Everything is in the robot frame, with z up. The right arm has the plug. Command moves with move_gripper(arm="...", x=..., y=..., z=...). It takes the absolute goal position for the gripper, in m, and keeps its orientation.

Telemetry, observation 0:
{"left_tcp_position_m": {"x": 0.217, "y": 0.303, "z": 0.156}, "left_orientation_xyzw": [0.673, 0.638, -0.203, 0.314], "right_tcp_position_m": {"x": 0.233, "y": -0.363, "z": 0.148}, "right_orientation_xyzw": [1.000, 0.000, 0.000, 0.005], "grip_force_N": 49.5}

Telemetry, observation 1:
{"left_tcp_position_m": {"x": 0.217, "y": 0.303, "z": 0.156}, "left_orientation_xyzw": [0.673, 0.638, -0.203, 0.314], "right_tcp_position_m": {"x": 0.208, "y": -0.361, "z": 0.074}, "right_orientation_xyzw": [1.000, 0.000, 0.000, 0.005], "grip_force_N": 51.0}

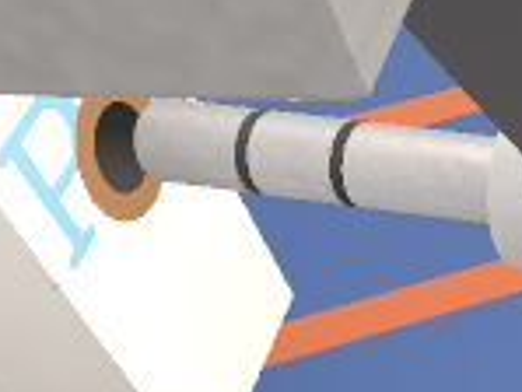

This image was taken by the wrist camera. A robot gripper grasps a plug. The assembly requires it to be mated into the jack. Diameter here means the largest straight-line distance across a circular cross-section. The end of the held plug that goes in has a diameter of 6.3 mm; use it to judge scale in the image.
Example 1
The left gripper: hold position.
move_gripper(arm="left", x=0.217, y=0.303, z=0.156)
